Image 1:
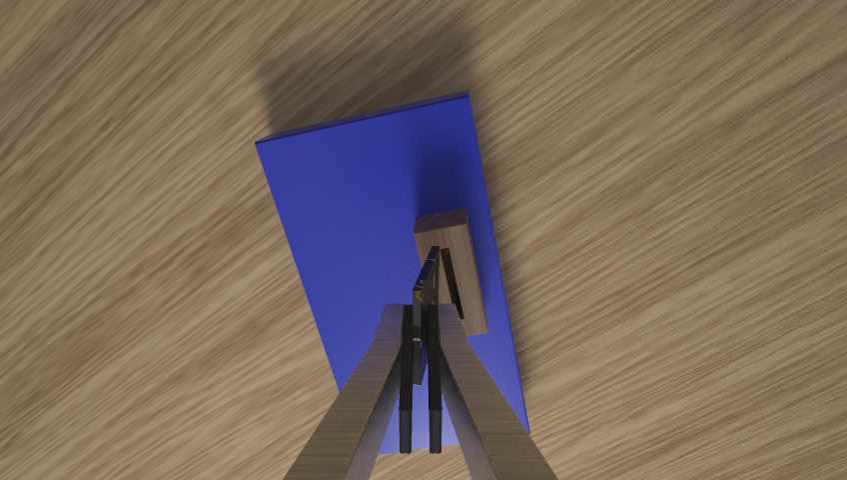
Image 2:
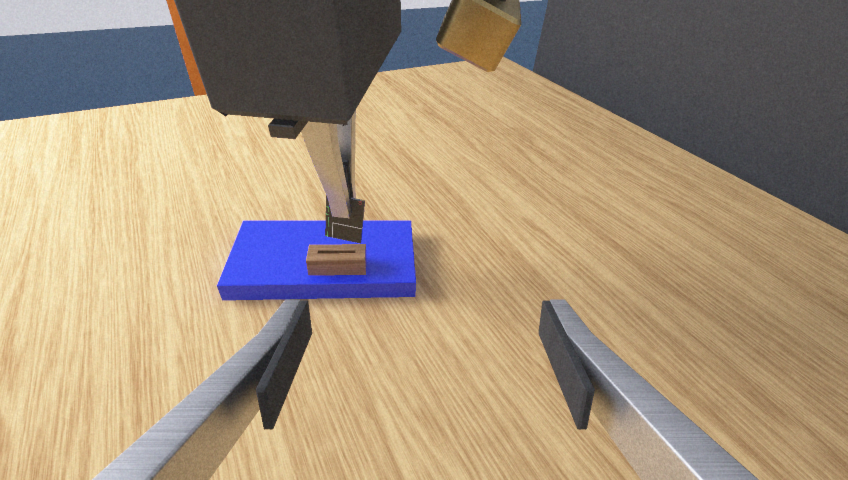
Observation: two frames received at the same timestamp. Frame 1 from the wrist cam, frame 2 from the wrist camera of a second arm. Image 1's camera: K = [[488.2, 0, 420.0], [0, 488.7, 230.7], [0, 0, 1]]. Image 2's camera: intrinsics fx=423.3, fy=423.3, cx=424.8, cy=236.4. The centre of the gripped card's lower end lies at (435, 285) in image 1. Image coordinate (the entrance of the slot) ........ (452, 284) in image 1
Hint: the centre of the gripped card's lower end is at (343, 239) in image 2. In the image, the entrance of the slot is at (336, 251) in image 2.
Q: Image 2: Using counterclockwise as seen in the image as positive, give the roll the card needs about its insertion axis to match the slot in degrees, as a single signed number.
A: 13

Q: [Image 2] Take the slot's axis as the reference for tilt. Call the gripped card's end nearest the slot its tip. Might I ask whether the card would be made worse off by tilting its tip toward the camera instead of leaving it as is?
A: Yes

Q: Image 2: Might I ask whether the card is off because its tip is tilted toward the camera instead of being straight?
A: Yes

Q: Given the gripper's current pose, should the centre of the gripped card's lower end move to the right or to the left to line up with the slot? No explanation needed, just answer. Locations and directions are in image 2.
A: left

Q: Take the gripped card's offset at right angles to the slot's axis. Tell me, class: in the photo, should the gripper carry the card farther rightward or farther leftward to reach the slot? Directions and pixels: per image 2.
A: It should carry it farther leftward.

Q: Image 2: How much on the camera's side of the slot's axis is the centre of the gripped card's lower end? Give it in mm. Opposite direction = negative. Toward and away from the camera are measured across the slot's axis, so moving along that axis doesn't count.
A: -4

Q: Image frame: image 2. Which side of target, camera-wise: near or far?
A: Far.

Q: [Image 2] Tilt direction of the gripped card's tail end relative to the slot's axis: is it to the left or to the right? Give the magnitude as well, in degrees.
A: right, 7°

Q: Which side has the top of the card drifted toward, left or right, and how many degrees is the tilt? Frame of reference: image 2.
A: Right, 7°
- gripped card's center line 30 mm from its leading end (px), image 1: (418, 335)
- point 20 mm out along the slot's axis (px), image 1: (453, 319)
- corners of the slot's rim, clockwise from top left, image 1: (439, 249), (448, 247), (464, 318), (455, 320)
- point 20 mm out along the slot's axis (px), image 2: (334, 228)
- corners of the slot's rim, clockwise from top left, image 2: (317, 250), (355, 250), (355, 253), (317, 253)
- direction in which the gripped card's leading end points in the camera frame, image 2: [-0.16, 0.81, 0.56]
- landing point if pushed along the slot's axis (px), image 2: (344, 247)
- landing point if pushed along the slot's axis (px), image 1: (435, 274)

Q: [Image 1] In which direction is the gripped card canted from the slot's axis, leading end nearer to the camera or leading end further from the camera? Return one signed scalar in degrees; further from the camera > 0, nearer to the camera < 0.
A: 5

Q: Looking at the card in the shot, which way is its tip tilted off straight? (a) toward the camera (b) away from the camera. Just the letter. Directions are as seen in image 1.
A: b
